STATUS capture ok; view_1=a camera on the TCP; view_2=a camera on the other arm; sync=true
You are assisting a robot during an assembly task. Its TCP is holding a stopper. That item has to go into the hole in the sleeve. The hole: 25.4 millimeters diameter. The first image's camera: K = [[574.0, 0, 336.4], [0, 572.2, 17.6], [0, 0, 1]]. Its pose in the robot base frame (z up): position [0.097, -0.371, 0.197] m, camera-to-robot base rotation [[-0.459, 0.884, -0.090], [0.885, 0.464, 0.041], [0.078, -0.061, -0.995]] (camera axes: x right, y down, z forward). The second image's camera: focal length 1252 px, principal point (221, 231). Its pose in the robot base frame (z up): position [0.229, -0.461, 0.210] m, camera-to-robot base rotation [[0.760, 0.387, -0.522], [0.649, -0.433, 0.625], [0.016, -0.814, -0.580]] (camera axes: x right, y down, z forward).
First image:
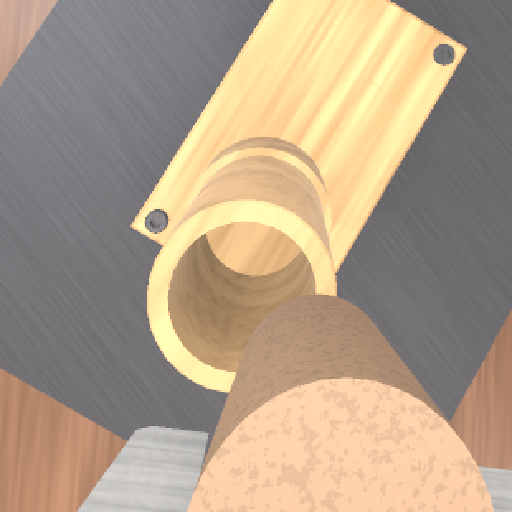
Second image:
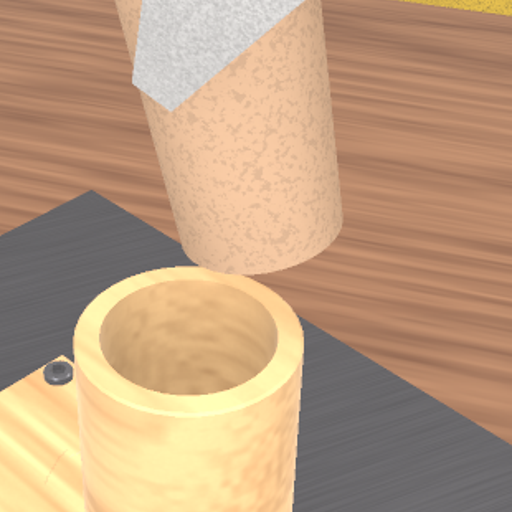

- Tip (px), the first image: (315, 376)
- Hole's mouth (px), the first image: (243, 296)
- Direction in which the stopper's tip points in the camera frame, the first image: [-0.09, 0.25, 0.96]

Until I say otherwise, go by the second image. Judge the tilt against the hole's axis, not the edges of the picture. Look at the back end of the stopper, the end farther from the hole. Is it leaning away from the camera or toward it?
Away

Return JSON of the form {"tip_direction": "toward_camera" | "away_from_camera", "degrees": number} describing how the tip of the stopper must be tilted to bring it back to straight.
{"tip_direction": "away_from_camera", "degrees": 3}
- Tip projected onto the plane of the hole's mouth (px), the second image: (258, 291)
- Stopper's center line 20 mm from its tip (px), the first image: (324, 435)
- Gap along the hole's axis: 11.6 mm
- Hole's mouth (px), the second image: (188, 334)
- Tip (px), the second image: (261, 227)
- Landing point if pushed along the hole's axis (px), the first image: (312, 339)

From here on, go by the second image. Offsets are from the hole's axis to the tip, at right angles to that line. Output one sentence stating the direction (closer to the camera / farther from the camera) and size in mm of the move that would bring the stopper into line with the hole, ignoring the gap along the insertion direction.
Move it 10.2 mm closer to the camera.

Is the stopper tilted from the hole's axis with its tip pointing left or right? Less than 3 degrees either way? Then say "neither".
Right

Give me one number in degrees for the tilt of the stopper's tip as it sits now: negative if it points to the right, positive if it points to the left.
-11°
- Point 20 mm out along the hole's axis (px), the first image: (230, 357)
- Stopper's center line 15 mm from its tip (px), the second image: (244, 135)

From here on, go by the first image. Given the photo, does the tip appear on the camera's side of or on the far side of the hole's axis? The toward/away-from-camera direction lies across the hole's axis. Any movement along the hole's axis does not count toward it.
Far side
